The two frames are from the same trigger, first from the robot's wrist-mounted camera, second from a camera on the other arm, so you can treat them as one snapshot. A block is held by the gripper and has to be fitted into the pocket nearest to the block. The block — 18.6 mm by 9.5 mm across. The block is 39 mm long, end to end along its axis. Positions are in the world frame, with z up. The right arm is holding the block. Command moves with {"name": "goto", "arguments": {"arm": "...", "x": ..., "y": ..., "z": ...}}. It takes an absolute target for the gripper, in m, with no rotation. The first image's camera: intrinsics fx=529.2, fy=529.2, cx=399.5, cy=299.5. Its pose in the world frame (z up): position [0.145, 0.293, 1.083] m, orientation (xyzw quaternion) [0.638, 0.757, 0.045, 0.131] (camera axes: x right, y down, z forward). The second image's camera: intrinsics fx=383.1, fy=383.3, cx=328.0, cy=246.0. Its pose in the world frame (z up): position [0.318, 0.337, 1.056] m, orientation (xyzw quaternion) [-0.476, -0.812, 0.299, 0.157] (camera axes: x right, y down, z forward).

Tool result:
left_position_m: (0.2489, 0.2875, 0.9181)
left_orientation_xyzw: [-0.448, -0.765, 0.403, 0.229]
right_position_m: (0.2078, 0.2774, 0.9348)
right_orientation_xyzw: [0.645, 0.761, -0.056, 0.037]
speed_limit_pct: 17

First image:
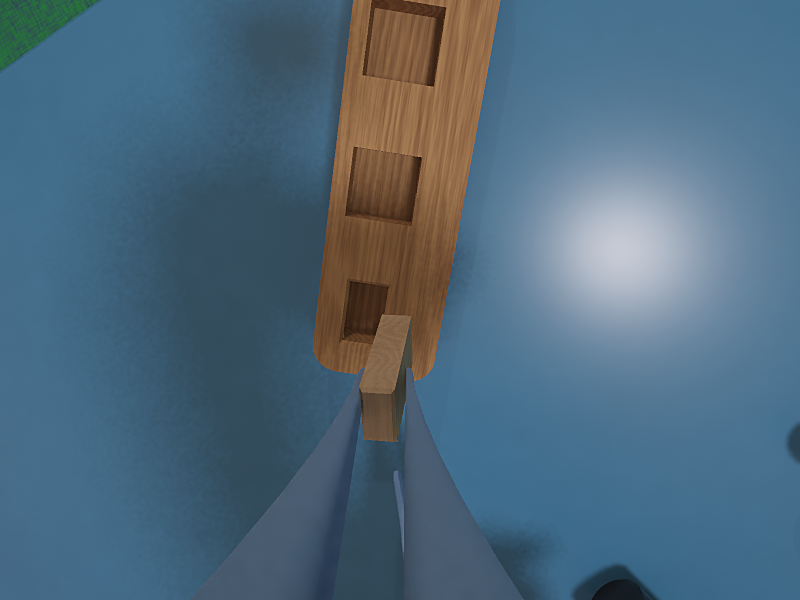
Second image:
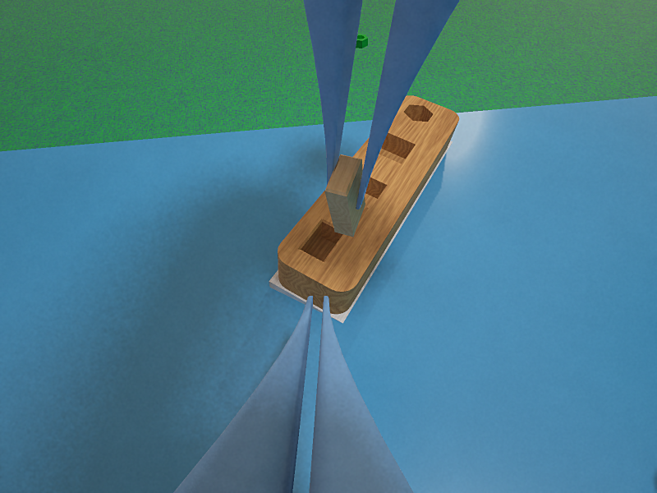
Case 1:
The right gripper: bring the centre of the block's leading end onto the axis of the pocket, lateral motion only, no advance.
{"name": "goto", "arguments": {"arm": "right", "x": 0.2092, "y": 0.2648, "z": 0.9365}}
